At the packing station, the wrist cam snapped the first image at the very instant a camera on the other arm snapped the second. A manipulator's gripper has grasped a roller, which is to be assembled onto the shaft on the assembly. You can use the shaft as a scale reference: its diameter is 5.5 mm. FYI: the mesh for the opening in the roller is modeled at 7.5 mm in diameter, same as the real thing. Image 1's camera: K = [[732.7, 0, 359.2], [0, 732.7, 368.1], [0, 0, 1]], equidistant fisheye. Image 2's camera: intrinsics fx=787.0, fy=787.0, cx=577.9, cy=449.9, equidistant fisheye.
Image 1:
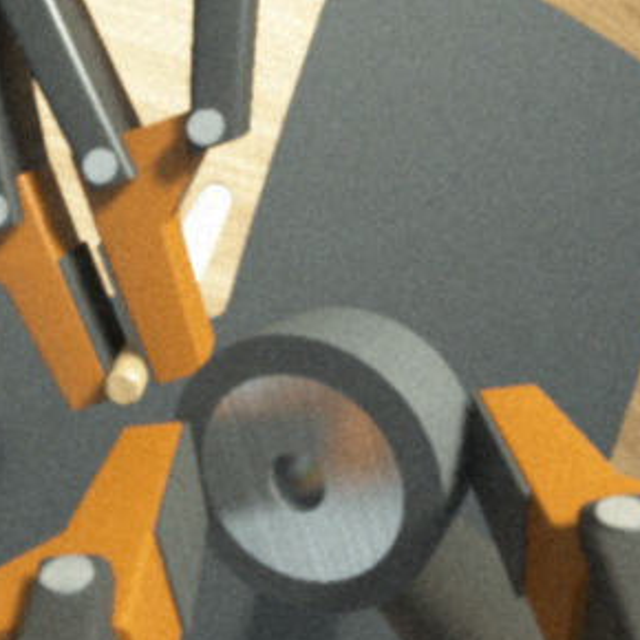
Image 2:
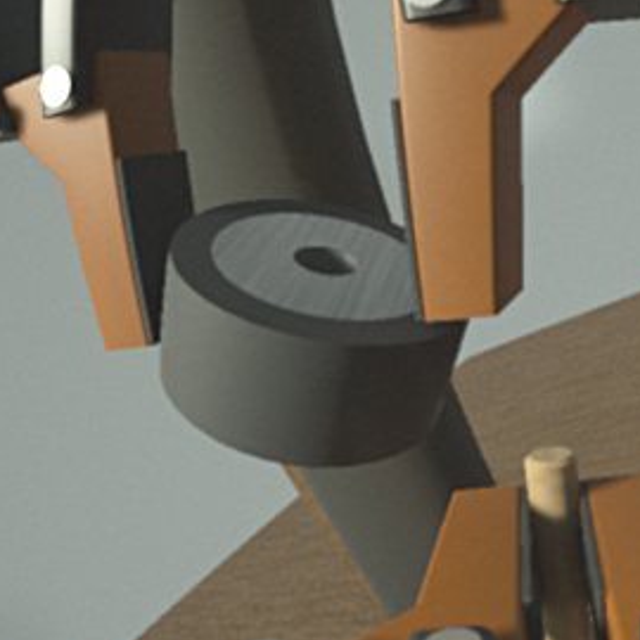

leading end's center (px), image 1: (349, 436)
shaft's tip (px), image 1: (122, 389)
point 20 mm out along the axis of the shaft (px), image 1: (90, 463)
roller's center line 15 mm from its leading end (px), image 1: (299, 480)
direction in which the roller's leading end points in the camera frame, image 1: [0.37, -0.26, 0.89]
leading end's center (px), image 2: (301, 378)
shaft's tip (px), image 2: (550, 454)
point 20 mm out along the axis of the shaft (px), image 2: (532, 265)
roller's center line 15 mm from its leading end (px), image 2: (323, 268)
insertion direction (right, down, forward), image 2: [0.08, 0.93, 0.36]
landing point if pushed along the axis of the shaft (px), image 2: (313, 439)
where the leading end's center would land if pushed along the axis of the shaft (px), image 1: (345, 408)
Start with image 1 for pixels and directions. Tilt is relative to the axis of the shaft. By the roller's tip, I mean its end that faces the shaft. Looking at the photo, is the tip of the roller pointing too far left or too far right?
It's pointing too far right.
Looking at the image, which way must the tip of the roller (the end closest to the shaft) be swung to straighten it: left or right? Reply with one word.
left
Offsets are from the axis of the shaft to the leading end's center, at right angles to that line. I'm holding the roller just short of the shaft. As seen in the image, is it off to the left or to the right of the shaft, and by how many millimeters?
To the right, 32.0 mm
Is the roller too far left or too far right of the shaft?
right
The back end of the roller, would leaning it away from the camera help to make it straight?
Yes
